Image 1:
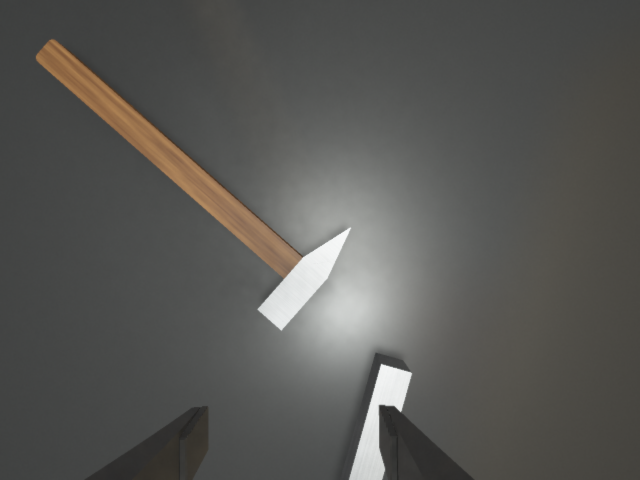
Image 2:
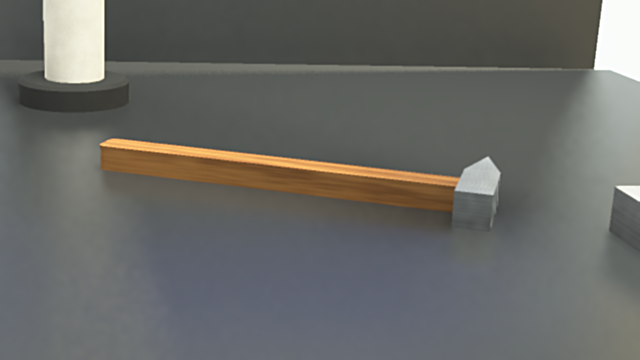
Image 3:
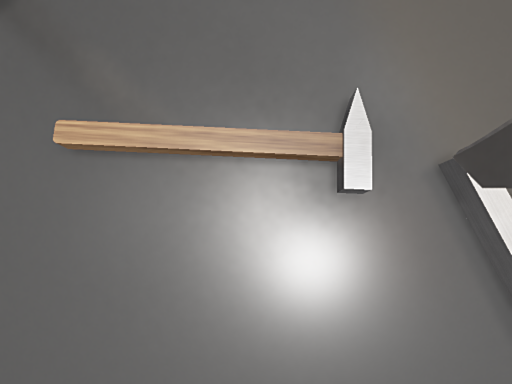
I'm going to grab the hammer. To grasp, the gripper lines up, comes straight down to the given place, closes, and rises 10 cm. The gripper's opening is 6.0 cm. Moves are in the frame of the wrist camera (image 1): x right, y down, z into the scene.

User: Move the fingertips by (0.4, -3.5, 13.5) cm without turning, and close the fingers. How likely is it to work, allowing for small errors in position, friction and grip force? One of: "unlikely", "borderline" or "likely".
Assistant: borderline
